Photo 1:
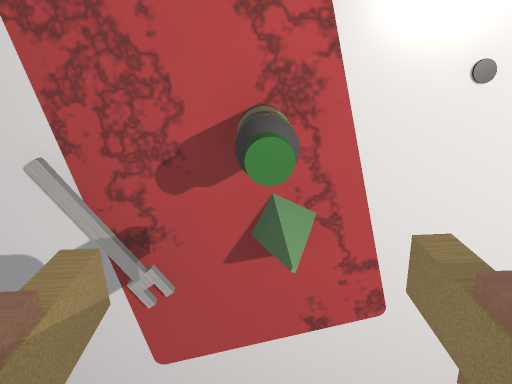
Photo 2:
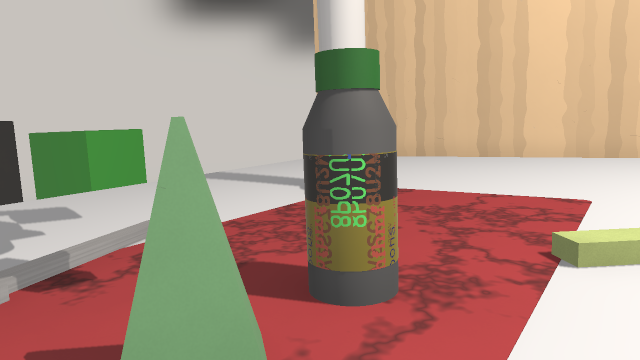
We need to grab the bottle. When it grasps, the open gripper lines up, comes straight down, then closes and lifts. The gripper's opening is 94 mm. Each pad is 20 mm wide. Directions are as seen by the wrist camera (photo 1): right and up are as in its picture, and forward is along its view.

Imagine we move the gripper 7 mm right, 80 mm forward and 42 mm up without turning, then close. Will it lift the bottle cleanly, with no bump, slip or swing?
No.

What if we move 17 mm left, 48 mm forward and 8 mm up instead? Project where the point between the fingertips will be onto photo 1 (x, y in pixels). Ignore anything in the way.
(217, 227)

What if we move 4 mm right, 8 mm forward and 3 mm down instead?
(267, 272)

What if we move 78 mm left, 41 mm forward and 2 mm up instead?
(73, 242)

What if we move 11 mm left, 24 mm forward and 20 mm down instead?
(228, 306)
